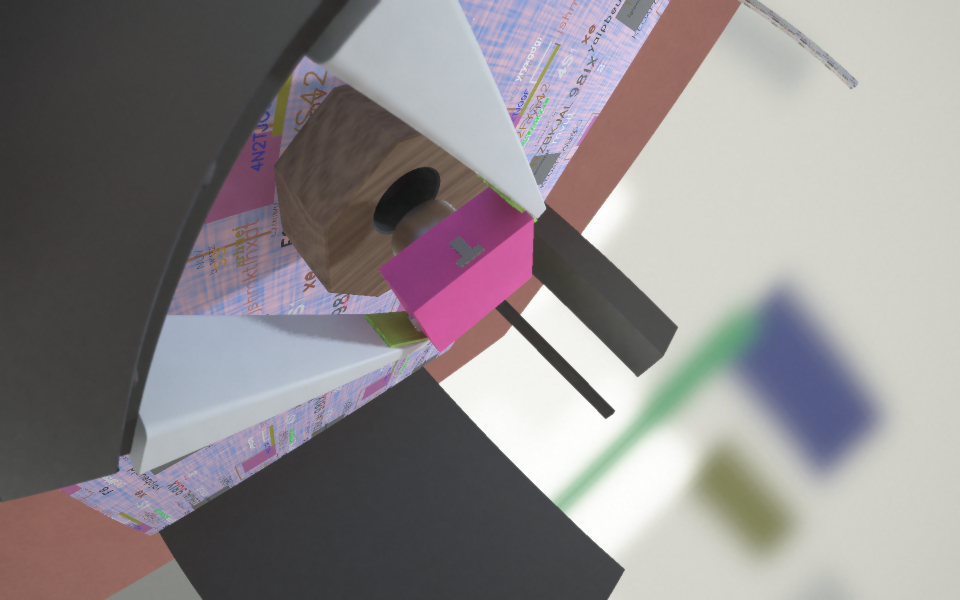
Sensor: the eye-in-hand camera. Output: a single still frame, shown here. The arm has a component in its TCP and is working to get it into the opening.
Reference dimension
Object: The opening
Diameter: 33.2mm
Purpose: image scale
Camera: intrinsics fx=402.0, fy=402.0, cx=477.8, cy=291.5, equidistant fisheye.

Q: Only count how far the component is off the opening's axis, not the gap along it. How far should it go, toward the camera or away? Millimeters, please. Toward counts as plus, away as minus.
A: +3.6 mm

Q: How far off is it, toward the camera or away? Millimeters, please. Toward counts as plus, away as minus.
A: -3.6 mm

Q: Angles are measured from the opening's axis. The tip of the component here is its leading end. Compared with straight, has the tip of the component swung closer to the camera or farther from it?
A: farther

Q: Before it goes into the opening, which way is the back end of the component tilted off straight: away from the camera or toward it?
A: The back end is tilted 8° toward the camera.

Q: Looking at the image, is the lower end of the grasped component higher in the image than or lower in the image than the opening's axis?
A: Lower

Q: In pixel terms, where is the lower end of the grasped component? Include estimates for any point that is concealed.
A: (421, 228)

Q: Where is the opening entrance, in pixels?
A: (407, 201)

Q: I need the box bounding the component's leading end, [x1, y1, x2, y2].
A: [391, 199, 449, 256]

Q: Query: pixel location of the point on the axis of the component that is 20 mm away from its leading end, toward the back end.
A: (451, 259)

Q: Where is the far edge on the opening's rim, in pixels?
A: (421, 215)

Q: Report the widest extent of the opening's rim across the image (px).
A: 80 px

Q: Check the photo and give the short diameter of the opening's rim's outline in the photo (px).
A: 41 px

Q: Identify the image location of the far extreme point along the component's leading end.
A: (434, 241)

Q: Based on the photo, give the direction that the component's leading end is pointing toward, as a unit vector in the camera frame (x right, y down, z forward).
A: [-0.64, -0.67, 0.38]

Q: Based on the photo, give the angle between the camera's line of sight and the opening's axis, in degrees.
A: 59 degrees

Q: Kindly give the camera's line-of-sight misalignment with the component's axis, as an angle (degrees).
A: 55 degrees

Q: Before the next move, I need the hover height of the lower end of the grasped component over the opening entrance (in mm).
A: 11.6 mm

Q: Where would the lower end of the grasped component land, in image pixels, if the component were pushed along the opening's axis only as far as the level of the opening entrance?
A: (404, 211)

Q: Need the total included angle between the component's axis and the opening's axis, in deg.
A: 8 degrees

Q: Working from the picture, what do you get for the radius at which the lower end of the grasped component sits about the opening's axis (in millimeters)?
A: 5.4 mm
